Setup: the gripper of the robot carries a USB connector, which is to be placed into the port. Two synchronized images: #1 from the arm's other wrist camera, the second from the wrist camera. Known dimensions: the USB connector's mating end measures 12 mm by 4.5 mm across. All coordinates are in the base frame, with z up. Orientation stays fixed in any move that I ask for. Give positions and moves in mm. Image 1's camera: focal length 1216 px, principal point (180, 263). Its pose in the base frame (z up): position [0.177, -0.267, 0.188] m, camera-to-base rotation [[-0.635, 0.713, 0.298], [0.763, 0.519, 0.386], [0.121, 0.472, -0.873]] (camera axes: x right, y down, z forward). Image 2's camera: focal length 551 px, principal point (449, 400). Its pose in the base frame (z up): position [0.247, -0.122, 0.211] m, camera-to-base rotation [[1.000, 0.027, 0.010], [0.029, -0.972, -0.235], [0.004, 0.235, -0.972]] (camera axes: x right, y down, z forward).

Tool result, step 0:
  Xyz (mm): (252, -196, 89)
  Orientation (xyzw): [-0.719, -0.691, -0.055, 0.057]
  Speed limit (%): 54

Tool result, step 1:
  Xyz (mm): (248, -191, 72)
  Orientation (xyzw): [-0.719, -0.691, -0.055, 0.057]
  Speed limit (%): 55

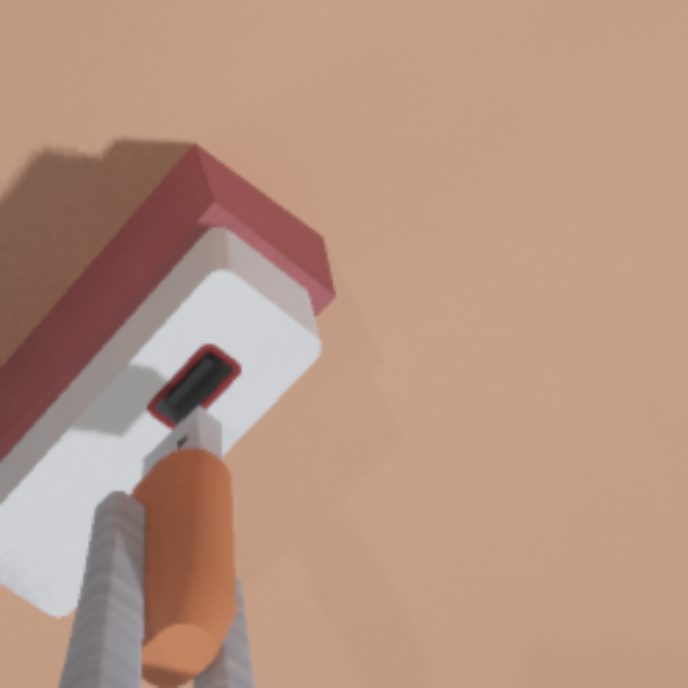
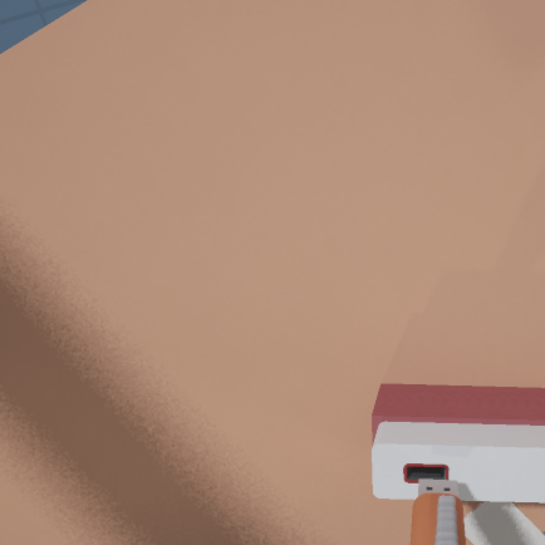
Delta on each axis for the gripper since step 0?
(-4, 5, -17)
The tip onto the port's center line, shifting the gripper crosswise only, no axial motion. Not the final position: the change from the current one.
(-4, -1, 0)
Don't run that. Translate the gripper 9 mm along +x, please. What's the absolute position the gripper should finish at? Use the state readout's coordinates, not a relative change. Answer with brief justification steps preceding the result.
Now at (248, -191, 72)
Move by (9, 0, 0)
x: 248 + 9 = 257
y: -191 + 0 = -191
z: 72 + 0 = 72
Answer: (257, -191, 72)
